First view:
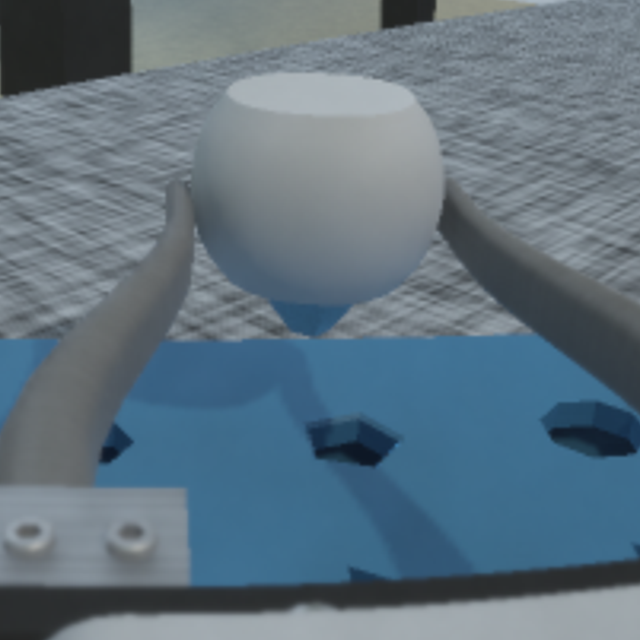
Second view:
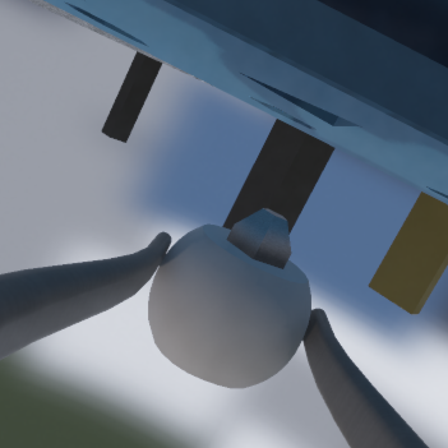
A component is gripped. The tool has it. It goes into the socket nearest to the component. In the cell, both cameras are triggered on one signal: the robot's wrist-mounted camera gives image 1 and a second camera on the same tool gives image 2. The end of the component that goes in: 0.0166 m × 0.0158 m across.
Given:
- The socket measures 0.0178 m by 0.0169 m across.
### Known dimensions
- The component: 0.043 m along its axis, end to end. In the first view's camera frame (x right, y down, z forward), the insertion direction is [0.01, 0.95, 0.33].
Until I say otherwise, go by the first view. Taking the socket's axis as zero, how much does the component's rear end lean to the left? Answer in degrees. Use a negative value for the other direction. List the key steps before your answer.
Tip at [309, 328]
30 mm back along its center line: [318, 168]
If it were straight, that would be at [318, 168]
The difference has a component of 0.2 px to the right
At about 5.93 px/mm, that's 0.2 / 5.93 = 0.0 mm
Its rear end leans asin(0.0 / 30) = 0° that way
Final answer: 0
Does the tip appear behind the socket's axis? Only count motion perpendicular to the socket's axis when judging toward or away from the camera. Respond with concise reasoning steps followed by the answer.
The first view: tip at [309, 328], socket at [351, 439]
The second view: tip at [275, 213], socket at [284, 114]
Let g be the gap along the axis, d the offset away from the first view's camera, and s the offset to the right in the first view
s ≈ -9.4 mm
In the first view it looks 19.1 mm out along the axis: 0.85 g + 0.53 d + 0.01 s = 19.1
In the second view it looks 23.9 mm out along the axis: 1.0 g + 0.05 d - 0.01 s = 23.9
Solving: g = 23.9 mm, d = -2.1 mm
Final answer: no
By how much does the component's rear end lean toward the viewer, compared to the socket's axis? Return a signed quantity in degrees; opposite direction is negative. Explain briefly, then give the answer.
If it were straight, the component would be seen about 64° from end-on
It's seen about 63° from end-on
Its rear end leans 64 - 63 = 1° toward the viewer, so its tip points away from the viewer
Final answer: 1
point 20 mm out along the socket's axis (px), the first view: [360, 346]
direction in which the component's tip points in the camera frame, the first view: [0.01, 0.94, 0.33]
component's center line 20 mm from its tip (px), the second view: [241, 279]
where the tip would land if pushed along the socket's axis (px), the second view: [318, 131]
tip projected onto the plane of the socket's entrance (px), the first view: [301, 441]
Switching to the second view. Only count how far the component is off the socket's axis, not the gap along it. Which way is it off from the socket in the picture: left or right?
Right
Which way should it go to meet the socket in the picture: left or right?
Left
